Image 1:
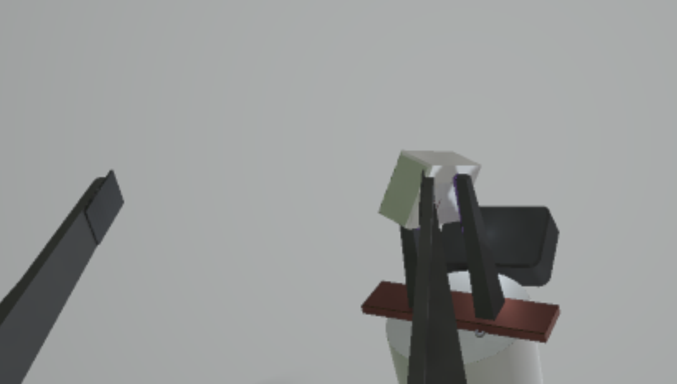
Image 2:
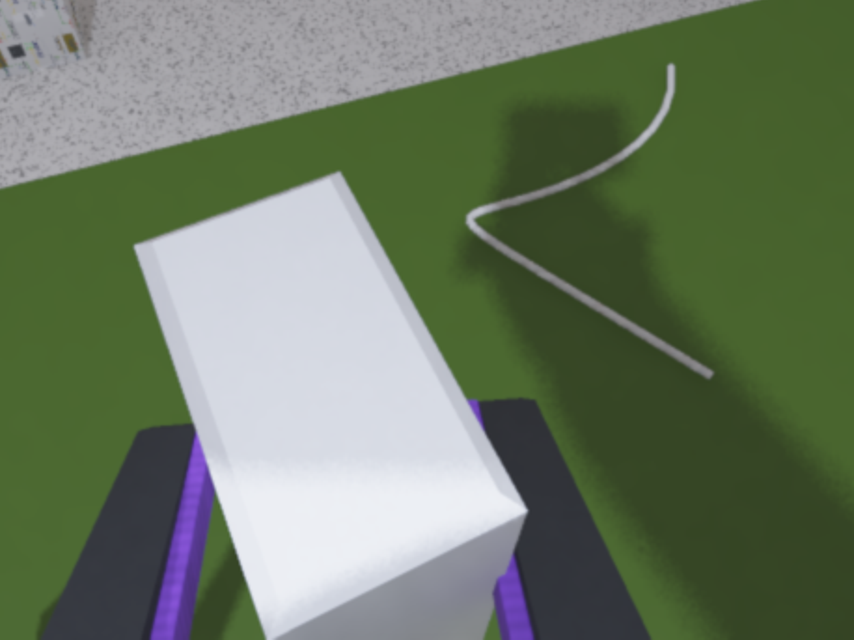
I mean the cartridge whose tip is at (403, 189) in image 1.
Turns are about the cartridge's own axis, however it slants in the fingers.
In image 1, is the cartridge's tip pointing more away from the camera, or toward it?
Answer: Toward
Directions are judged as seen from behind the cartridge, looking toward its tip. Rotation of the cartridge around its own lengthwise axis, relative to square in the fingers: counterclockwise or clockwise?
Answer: Counterclockwise
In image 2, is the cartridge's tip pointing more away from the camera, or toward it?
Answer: Away
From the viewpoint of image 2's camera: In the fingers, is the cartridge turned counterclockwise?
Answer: Yes
